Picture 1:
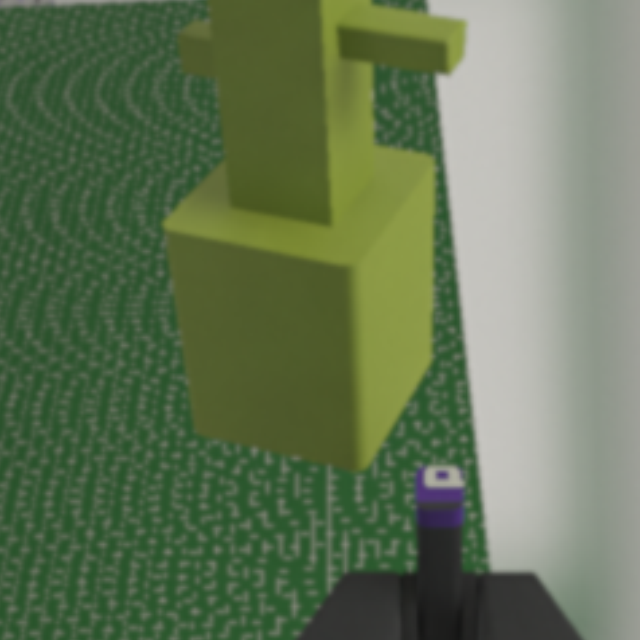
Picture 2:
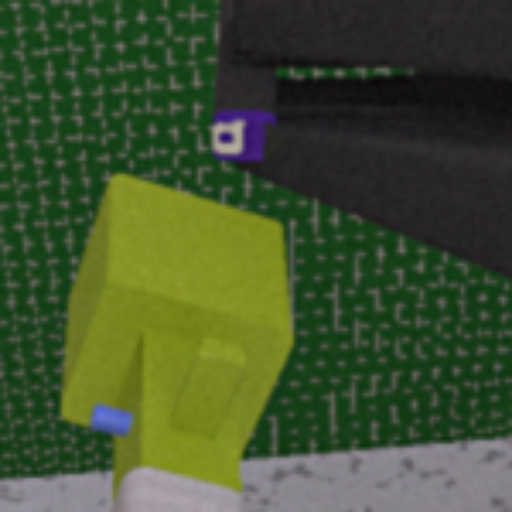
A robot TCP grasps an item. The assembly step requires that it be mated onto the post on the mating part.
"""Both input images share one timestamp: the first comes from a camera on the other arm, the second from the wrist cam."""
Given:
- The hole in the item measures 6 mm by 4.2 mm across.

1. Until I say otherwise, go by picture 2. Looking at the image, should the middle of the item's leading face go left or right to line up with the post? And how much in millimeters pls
right, 5.6 mm

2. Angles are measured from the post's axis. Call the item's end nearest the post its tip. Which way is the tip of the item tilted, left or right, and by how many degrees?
Left, 3 degrees

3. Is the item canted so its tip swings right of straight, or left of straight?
Left

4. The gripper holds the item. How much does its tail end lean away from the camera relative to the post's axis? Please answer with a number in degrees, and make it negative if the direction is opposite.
-1

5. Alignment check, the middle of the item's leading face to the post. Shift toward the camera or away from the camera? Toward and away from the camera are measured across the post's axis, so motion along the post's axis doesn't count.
toward

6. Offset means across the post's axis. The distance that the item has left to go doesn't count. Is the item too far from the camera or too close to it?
Too far from the camera, by 10.0 mm.

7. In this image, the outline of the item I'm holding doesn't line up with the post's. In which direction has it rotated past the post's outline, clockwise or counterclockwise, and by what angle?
Clockwise, 19°.

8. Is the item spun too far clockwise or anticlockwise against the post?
clockwise

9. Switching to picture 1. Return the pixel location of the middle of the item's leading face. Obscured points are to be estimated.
x=317, y=395

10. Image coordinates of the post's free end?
x=439, y=487

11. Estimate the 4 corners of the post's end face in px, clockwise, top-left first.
x=416, y=465, x=462, y=465, x=463, y=509, x=415, y=509

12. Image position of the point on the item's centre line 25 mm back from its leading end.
x=296, y=82

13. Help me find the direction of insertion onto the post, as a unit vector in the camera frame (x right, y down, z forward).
[0.00, 0.72, 0.70]

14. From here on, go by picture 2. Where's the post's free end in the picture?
x=244, y=140

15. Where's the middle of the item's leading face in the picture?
x=174, y=263

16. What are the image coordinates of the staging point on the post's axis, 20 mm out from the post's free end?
x=240, y=266

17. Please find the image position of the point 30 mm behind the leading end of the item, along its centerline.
x=175, y=472

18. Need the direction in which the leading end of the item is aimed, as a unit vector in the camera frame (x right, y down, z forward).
[0.00, -0.70, 0.71]

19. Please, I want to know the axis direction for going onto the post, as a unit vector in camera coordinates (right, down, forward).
[0.04, -0.71, 0.70]

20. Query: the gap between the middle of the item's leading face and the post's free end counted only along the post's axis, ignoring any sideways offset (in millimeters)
4.6 mm

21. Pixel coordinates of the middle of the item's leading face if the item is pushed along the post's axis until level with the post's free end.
x=176, y=236

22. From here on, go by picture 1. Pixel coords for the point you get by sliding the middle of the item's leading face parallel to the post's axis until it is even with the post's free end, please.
x=320, y=442
